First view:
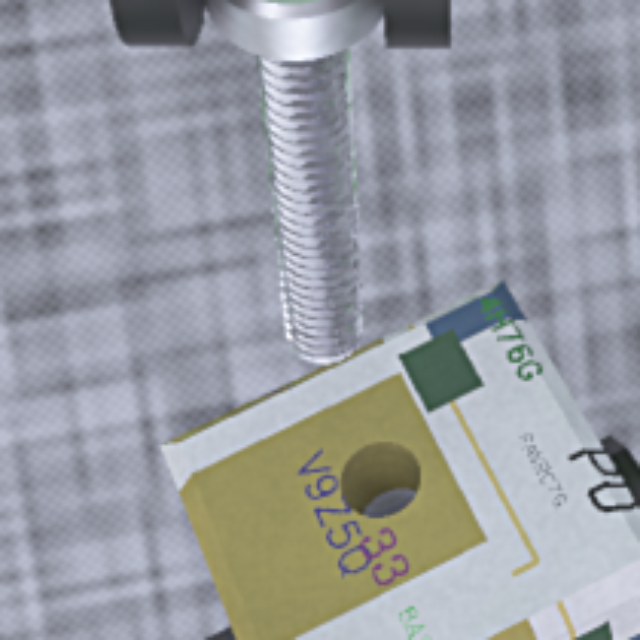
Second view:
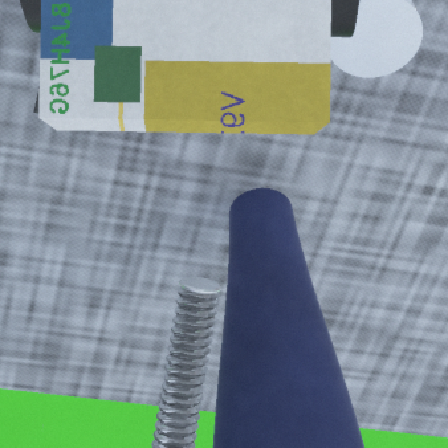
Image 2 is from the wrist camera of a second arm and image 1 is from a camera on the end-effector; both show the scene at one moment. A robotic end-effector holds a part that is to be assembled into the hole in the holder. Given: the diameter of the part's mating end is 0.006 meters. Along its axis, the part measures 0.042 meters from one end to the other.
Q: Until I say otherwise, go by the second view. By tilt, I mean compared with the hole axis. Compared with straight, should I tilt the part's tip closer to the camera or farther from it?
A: Closer to the camera.

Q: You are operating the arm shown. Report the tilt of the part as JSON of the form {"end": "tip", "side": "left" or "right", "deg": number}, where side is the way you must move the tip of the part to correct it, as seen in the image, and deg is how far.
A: {"end": "tip", "side": "left", "deg": 8.8}

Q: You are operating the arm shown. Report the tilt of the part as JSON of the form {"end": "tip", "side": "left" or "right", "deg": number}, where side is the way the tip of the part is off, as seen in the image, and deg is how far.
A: {"end": "tip", "side": "right", "deg": 8.8}
